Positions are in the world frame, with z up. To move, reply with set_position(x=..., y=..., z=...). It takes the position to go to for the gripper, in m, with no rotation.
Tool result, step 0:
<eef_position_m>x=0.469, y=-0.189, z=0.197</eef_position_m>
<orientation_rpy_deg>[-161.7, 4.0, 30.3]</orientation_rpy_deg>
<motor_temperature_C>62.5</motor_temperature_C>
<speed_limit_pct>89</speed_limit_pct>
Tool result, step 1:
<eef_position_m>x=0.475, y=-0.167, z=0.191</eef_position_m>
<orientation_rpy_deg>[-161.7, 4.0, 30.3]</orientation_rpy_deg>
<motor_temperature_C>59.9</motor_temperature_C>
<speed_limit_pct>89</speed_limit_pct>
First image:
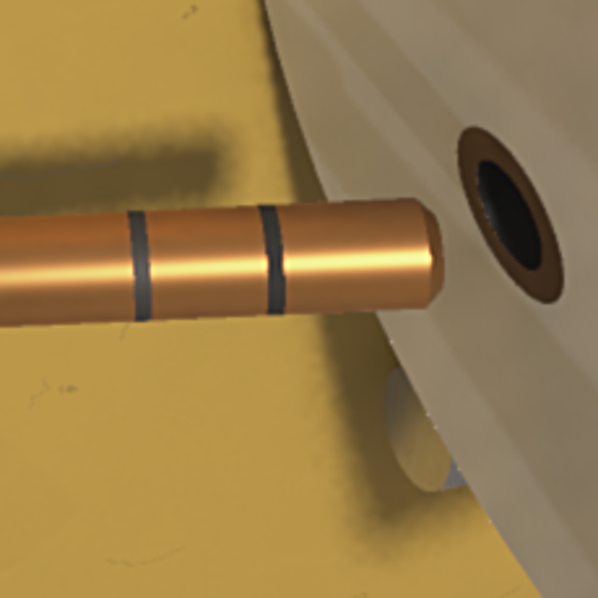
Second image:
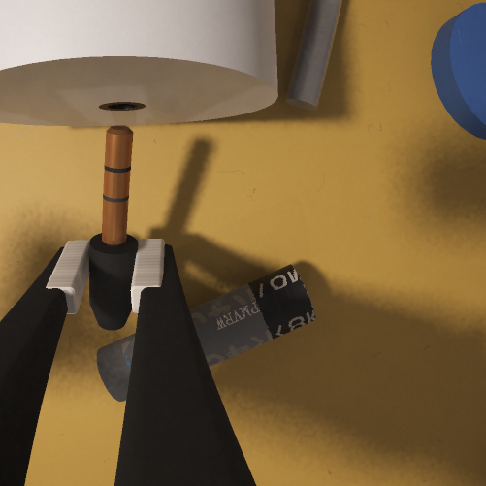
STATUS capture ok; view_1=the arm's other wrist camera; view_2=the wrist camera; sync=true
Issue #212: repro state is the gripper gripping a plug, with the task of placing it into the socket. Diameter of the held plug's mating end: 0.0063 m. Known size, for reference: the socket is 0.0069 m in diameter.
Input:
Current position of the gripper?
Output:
x=0.475, y=-0.167, z=0.191
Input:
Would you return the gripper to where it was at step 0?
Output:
set_position(x=0.469, y=-0.189, z=0.197)
